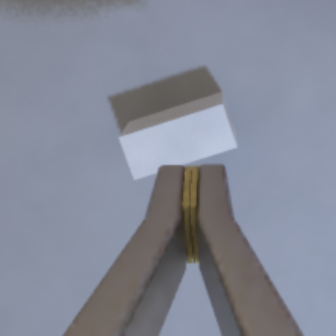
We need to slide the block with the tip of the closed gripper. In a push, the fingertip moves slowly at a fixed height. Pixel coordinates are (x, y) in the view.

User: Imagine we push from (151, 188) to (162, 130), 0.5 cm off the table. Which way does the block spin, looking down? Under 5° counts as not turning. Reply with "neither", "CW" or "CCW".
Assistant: CW

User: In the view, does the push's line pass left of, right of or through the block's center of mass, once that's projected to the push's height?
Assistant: Left of it

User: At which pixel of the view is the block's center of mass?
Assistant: (180, 133)

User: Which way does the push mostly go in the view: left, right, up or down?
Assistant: up
